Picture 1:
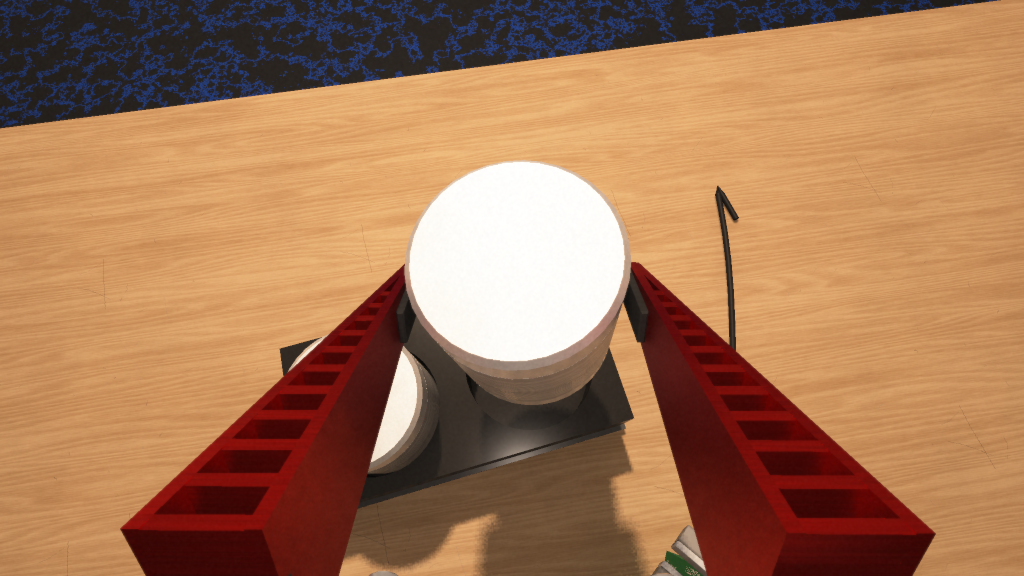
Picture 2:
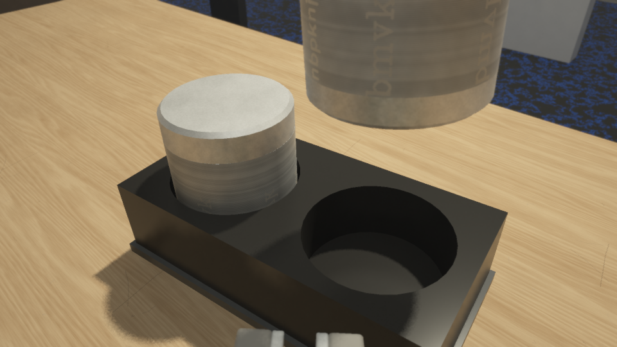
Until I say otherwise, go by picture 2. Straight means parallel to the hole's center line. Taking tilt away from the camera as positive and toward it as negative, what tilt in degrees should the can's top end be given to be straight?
-3.4°
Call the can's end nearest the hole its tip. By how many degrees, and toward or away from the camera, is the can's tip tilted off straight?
3.4 degrees, toward the camera.
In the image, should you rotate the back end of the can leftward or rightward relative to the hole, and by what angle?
Rightward, 3.3°
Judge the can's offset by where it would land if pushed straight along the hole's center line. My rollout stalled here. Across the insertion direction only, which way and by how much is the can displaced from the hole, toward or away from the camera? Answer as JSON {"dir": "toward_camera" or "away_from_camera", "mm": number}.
{"dir": "away_from_camera", "mm": 1.6}
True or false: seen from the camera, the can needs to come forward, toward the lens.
True
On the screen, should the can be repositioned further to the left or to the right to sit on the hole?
It should be repositioned further to the left.
